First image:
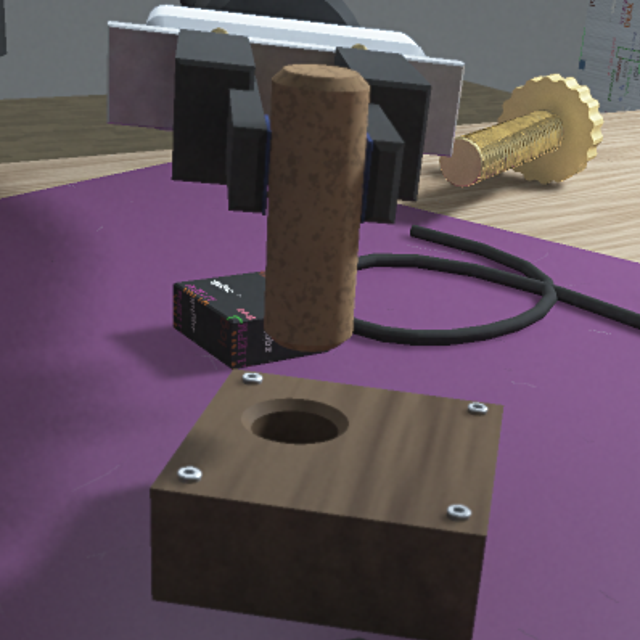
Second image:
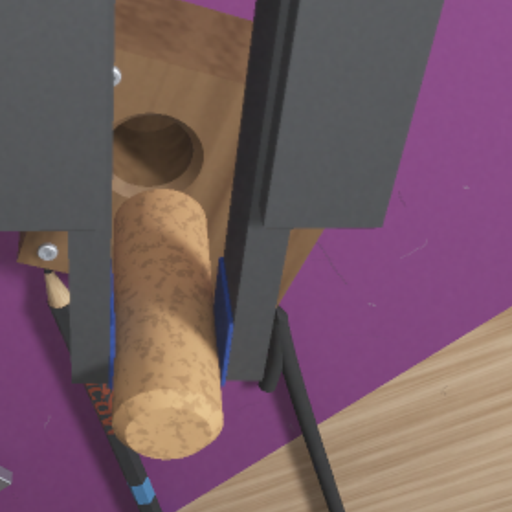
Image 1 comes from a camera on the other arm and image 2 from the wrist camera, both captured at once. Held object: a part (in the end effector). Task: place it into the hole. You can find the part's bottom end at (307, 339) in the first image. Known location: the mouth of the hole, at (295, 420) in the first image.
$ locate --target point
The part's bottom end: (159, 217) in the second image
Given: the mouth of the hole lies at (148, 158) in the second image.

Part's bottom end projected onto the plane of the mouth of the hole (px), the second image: (157, 158)
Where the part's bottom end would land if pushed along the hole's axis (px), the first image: (303, 420)
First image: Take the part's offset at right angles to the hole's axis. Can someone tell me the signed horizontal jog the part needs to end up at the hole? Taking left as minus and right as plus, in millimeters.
-1.6 mm
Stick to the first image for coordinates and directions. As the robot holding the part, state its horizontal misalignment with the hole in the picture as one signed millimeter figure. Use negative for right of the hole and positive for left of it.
-1.6 mm
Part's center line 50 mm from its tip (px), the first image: (321, 71)
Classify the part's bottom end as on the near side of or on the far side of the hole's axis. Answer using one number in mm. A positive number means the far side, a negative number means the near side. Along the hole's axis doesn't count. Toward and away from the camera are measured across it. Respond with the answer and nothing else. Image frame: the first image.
0.2
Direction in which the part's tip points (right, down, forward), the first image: [-0.09, 0.88, 0.46]
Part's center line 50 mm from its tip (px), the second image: (168, 433)
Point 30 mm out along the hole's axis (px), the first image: (302, 277)
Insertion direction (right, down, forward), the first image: [-0.09, 0.88, 0.47]
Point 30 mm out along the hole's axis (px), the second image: (152, 263)
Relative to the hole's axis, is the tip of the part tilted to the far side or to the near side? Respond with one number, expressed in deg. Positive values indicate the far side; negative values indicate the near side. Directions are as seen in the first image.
-0.1
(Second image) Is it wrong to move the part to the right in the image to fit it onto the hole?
Yes
